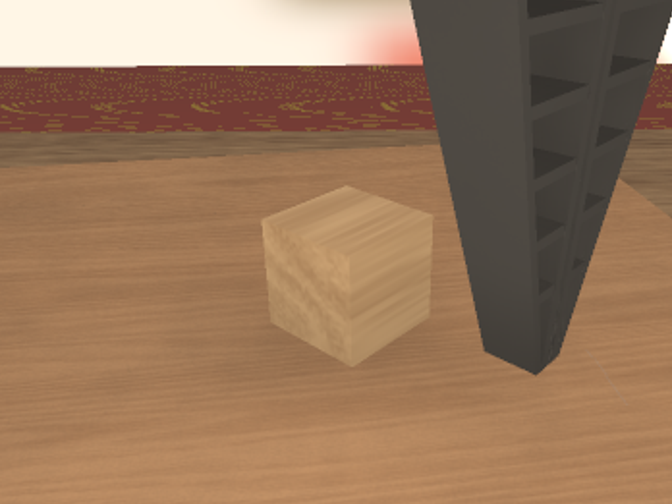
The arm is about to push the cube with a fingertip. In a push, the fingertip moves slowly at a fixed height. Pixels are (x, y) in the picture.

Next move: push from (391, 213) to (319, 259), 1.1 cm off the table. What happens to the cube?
It slides, and turns counterclockwise by about 40° (seen from above).
